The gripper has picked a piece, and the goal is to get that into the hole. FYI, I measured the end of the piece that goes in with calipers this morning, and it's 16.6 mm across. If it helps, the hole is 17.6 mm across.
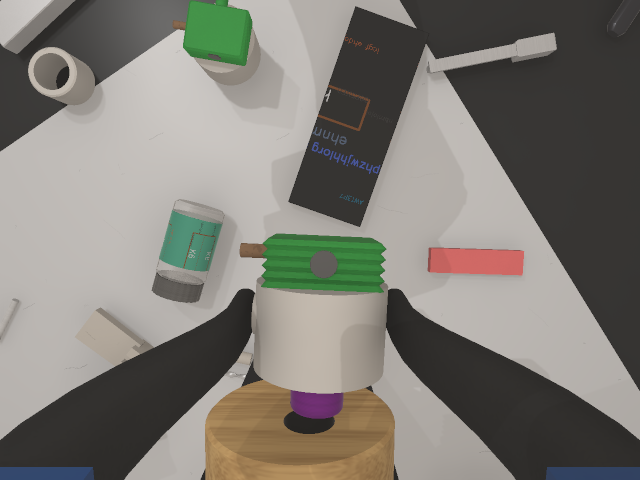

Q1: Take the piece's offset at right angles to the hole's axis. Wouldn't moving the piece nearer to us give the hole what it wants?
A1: No
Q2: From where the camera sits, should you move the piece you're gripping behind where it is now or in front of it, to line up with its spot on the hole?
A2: Behind
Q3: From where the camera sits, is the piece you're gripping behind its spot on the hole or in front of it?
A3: In front
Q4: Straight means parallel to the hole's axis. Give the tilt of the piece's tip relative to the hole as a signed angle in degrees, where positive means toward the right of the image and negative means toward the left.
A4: -2°
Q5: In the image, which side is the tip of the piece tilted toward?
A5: Left
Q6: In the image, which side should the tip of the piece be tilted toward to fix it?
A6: Right
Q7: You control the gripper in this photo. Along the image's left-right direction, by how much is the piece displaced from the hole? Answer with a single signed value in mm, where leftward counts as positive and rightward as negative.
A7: -2.4 mm
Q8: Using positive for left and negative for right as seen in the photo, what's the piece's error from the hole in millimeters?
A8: -2.4 mm
